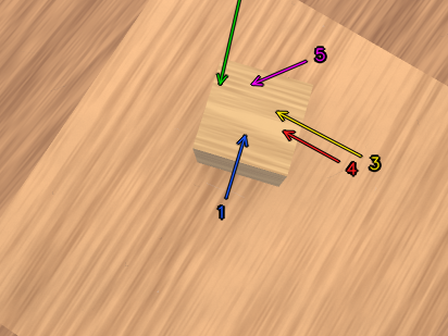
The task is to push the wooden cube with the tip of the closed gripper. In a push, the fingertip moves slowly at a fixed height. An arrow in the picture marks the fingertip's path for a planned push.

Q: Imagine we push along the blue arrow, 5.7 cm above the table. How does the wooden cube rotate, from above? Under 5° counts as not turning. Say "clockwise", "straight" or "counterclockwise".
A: straight
